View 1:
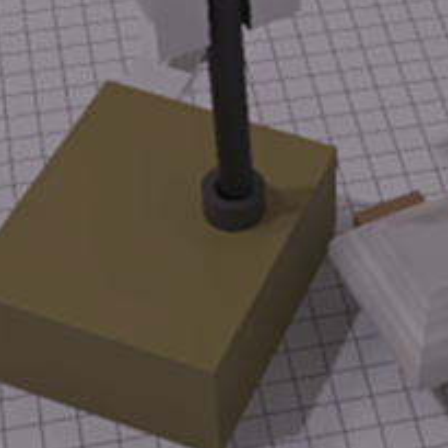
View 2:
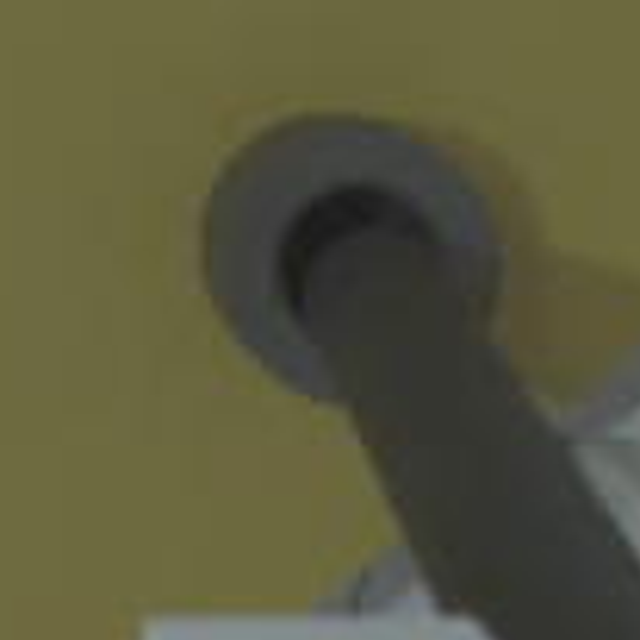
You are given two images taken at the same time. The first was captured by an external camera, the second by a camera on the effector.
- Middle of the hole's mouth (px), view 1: (233, 186)
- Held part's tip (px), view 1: (236, 182)
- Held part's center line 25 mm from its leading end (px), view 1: (231, 126)
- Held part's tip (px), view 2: (379, 301)
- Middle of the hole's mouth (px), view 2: (362, 268)
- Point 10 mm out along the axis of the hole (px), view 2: (398, 295)
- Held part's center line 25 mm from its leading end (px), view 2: (448, 426)
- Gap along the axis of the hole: 2.9 mm
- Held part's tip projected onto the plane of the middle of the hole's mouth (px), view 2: (369, 293)
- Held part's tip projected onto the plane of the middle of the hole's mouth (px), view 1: (237, 189)

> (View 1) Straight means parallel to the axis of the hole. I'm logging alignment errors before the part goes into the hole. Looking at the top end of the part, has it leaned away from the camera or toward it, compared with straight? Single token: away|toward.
toward

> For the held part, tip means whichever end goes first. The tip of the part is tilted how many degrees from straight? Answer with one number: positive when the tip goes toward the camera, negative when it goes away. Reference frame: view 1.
-7°

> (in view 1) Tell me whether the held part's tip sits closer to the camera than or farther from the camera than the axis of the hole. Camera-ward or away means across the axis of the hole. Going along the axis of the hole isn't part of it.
Closer

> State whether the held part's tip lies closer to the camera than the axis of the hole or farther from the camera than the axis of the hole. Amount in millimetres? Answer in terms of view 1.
1.3 mm closer

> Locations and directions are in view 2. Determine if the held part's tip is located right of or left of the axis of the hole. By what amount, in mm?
0.4 mm right
